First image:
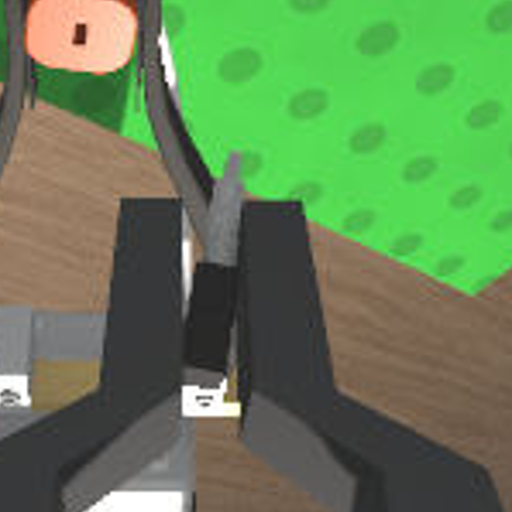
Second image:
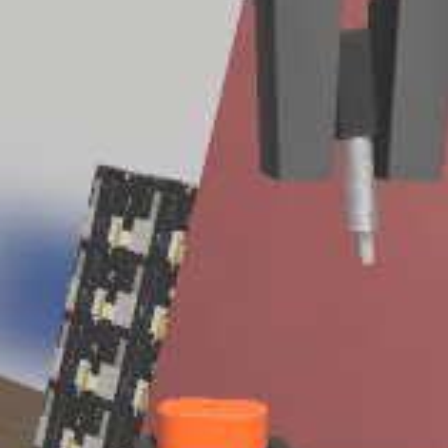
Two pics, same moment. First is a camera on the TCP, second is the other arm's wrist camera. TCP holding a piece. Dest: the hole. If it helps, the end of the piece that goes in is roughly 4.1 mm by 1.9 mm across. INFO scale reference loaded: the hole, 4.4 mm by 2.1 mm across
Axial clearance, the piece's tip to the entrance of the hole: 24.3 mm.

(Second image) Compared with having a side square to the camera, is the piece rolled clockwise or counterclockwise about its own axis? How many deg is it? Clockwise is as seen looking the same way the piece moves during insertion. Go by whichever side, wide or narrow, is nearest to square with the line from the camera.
Can't tell exactly from this view: probably between 1 deg counterclockwise and 50 deg counterclockwise. A closer look or another angle would help.
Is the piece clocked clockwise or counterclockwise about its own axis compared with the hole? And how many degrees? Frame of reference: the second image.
Hard to tell from this view: somewhere between 6 deg clockwise and 34 deg counterclockwise. A closer look or another angle would help.
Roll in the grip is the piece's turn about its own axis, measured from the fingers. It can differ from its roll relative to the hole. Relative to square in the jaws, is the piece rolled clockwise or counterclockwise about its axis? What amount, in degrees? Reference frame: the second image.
Hard to tell from this view: somewhere between 21 deg clockwise and 19 deg counterclockwise. I'd look again from closer, or from another side.
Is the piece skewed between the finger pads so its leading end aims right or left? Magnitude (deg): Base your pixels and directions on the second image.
Right, 9 deg
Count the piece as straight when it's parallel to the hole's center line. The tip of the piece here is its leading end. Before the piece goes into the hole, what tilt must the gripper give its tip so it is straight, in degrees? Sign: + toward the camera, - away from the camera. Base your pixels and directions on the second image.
+11°
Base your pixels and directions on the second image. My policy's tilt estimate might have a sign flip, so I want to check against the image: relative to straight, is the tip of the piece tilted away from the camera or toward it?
The tip is tilted away from the camera.
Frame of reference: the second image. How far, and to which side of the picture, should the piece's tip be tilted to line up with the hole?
7° to the left
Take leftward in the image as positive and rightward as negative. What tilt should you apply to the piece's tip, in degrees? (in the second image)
7°
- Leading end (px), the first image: (233, 159)
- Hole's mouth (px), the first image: (80, 35)
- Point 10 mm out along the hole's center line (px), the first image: (76, 73)
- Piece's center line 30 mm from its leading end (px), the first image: (206, 339)
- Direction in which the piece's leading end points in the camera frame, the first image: [0.16, -0.85, 0.50]
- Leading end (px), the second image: (366, 260)
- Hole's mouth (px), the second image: (212, 406)
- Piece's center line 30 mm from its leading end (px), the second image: (349, 69)
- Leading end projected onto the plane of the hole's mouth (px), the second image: (361, 410)
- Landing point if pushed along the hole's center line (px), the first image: (225, 58)
